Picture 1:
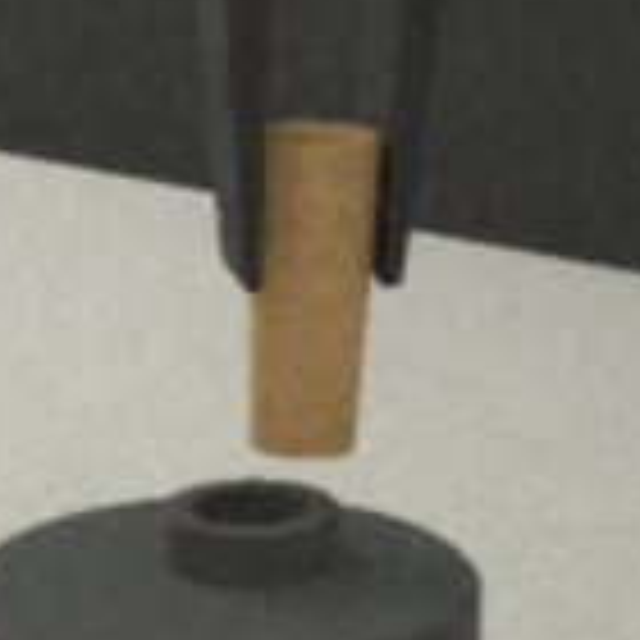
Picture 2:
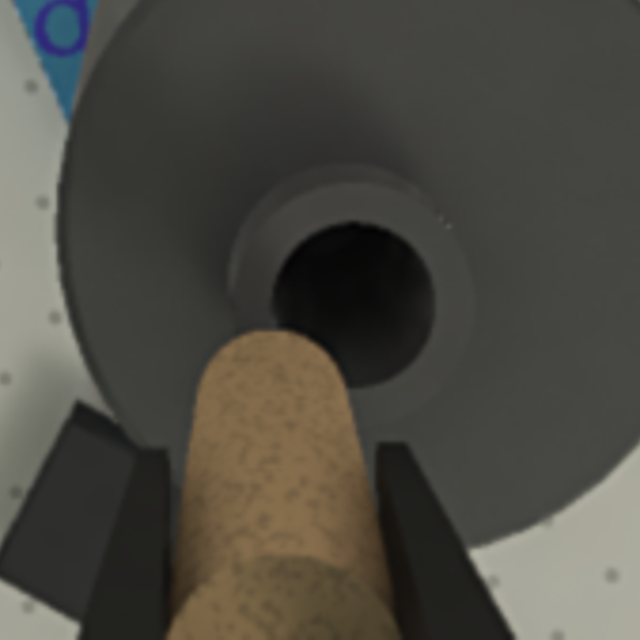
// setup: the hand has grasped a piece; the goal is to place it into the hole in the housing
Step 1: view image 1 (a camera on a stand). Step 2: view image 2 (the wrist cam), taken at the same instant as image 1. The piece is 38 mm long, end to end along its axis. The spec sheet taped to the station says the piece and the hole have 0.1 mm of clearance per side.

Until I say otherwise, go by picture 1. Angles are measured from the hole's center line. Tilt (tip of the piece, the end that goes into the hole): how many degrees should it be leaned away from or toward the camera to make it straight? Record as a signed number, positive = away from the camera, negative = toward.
3°
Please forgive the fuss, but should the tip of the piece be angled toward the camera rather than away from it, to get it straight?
No
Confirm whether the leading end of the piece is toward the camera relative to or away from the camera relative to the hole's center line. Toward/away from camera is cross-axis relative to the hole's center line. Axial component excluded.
away
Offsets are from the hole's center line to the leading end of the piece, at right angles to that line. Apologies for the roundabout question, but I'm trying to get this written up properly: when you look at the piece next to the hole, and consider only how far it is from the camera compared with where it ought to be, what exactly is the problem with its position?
It's too far from the camera
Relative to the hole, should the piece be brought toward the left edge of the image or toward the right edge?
It should be brought toward the left edge.
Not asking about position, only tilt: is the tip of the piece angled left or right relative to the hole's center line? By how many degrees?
left, 3°
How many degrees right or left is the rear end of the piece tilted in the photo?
3° right.
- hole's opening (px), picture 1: [250, 506]
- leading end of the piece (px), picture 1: [302, 446]
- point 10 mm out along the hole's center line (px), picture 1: [249, 426]
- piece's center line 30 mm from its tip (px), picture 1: [313, 198]
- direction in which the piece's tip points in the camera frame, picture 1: [-0.03, 0.92, 0.39]
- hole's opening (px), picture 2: [353, 305]
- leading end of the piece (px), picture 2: [271, 405]
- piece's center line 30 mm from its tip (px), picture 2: [281, 605]
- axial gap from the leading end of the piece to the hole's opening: 5.0 mm
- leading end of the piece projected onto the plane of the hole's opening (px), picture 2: [267, 382]
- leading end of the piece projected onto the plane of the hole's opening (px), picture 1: [302, 485]
